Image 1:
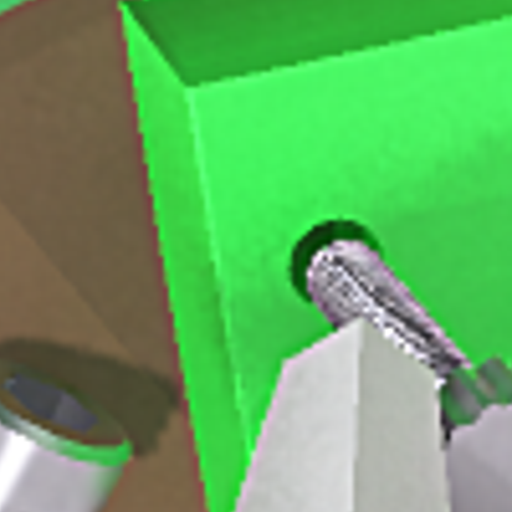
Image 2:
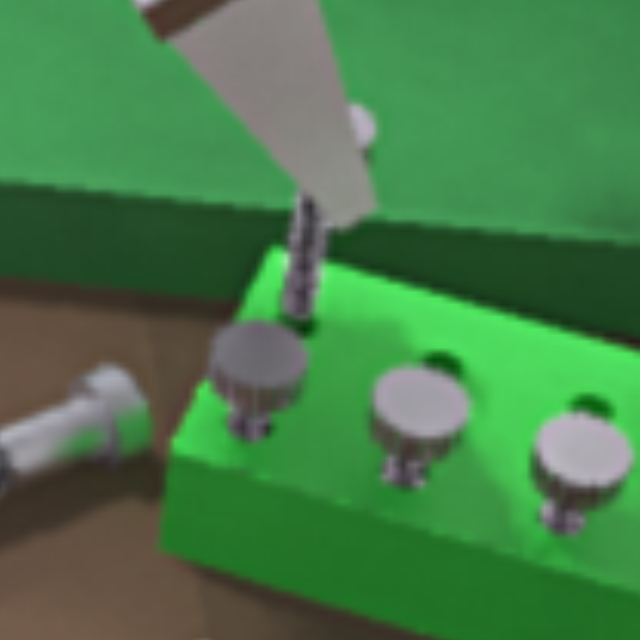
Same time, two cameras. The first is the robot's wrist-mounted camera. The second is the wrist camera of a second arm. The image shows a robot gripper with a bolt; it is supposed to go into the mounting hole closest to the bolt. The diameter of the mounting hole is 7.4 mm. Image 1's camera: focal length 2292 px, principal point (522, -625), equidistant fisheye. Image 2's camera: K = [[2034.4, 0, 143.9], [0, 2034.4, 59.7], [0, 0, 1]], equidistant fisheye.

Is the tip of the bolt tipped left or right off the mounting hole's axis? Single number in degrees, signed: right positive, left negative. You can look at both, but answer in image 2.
0
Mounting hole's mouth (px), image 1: (335, 263)
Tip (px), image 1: (343, 275)
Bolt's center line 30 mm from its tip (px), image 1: (490, 454)
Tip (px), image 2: (297, 305)
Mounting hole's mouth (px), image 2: (296, 323)
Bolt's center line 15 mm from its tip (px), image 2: (310, 233)
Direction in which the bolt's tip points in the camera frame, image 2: [-0.08, 0.81, 0.58]
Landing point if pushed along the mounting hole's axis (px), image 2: (295, 320)
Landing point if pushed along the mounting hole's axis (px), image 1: (330, 258)
